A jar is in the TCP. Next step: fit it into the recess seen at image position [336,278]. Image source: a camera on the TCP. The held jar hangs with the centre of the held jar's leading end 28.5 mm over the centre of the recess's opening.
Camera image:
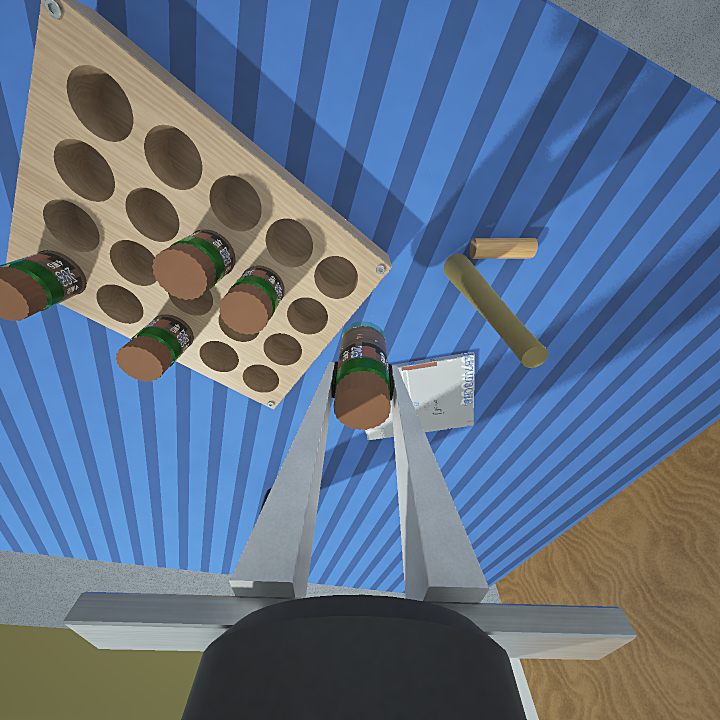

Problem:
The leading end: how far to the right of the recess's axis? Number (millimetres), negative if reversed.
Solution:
19.4
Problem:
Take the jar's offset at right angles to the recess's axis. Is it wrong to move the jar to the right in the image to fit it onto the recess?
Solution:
Yes
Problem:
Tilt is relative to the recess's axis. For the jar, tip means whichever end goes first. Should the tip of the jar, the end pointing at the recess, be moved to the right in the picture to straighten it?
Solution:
No
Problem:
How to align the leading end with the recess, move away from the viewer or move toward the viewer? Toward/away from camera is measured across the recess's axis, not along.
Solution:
toward
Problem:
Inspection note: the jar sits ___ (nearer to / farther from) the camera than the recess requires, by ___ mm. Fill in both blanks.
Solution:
Farther from, 28.2 mm
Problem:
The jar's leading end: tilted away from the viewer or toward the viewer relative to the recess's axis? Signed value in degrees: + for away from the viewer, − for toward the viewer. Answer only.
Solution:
1
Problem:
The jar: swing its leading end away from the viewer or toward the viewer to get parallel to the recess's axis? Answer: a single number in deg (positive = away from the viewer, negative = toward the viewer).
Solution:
-1
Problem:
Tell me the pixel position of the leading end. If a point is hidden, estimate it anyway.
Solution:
(363, 339)
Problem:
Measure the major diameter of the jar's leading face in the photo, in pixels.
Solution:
37 px
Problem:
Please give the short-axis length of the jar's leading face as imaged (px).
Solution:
32 px
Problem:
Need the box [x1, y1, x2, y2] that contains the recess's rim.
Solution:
[314, 255, 358, 298]
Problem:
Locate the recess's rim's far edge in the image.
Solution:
(335, 298)
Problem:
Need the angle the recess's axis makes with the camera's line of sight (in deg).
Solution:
19°
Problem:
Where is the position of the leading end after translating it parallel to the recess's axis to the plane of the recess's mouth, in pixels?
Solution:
(362, 319)
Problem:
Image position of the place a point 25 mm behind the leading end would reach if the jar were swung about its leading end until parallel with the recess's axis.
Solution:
(364, 362)
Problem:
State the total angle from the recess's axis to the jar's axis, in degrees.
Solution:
2°
